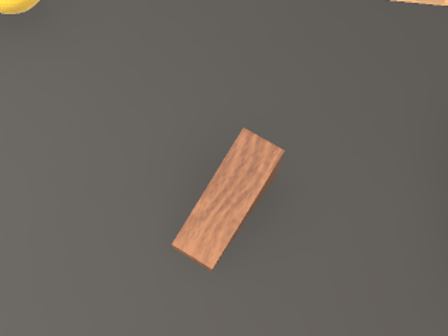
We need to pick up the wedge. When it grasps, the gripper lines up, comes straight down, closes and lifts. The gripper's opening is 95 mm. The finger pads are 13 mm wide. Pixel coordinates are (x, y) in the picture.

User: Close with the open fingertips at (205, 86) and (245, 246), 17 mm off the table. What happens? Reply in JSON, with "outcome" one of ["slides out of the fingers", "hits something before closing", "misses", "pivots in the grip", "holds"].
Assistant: {"outcome": "slides out of the fingers"}
